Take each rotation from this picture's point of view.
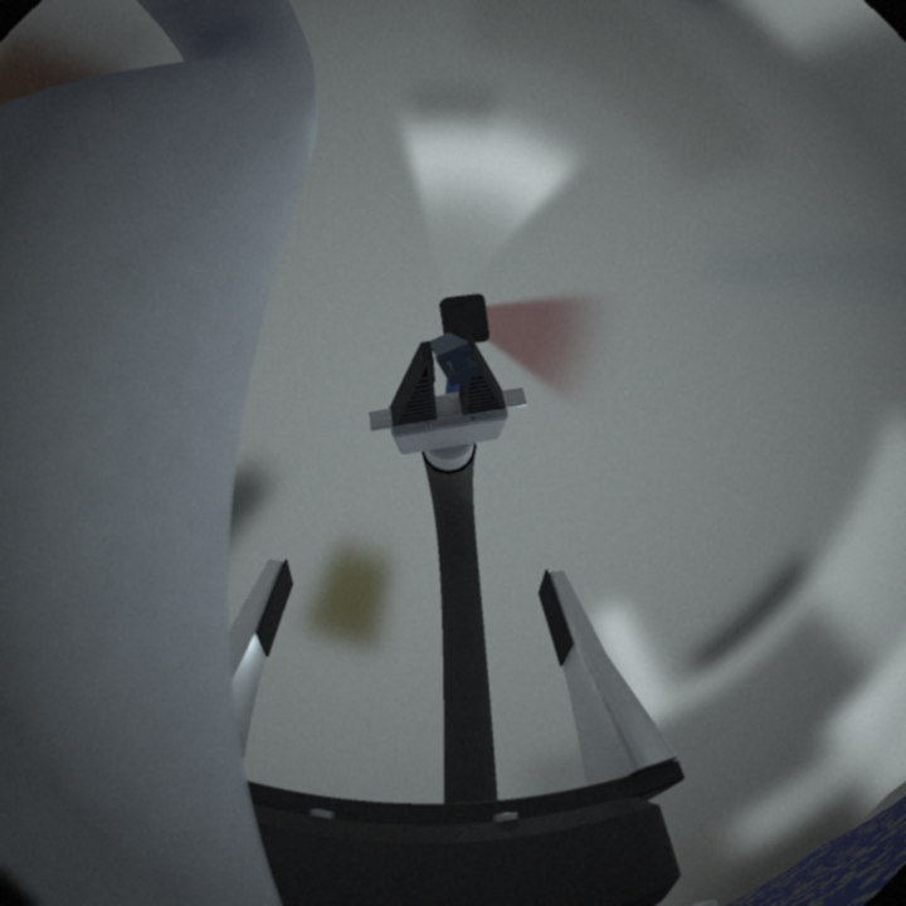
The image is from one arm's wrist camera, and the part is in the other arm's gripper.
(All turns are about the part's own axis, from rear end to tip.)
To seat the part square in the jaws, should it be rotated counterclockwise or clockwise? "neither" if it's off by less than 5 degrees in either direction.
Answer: Clockwise
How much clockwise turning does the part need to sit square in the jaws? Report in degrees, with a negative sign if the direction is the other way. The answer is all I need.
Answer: 16
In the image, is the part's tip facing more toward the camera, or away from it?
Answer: Toward
